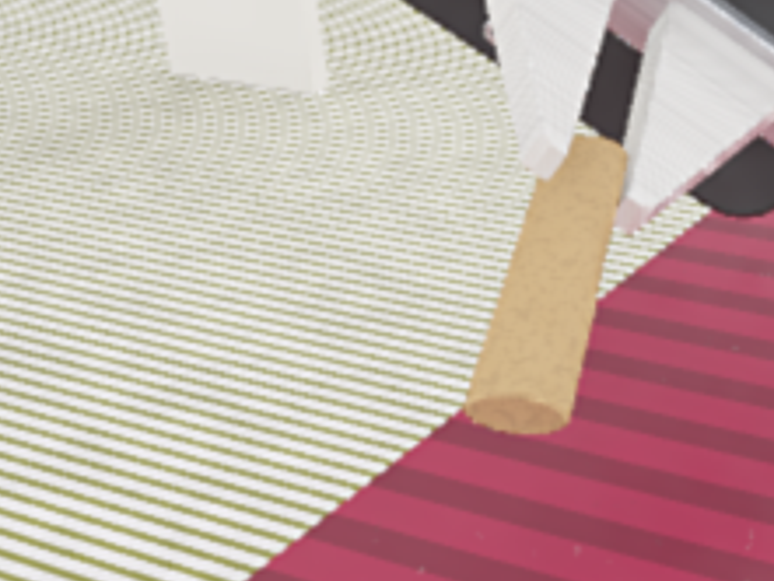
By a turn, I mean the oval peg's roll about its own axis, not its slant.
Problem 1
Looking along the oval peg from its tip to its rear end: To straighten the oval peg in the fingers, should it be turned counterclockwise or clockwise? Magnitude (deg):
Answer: clockwise, 30.3 deg
